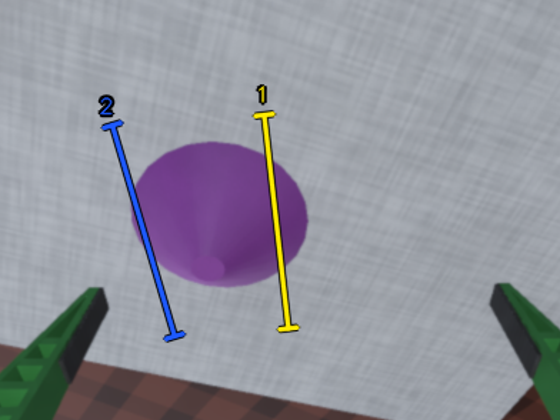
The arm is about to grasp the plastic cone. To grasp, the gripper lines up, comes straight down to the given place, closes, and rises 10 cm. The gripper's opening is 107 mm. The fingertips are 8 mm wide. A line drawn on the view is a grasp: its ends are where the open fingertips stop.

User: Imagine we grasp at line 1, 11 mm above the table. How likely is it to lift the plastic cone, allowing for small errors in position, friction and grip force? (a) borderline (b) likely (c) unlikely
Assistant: c
